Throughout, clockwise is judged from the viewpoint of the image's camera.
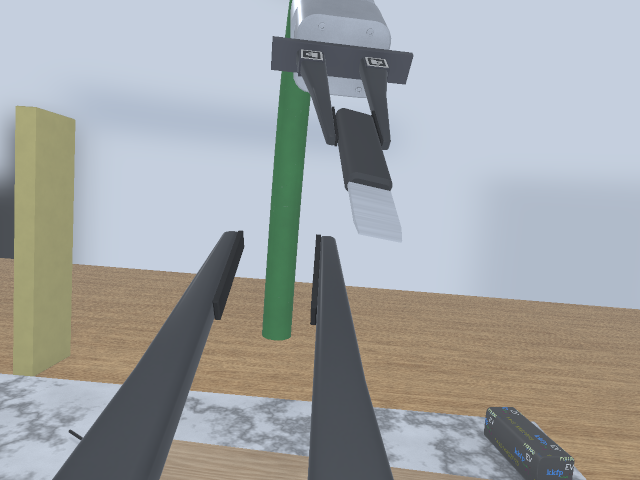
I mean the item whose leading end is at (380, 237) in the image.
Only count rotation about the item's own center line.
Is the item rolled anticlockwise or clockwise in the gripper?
Clockwise
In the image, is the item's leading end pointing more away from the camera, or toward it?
Toward
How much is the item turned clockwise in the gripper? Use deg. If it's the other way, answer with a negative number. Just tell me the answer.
10
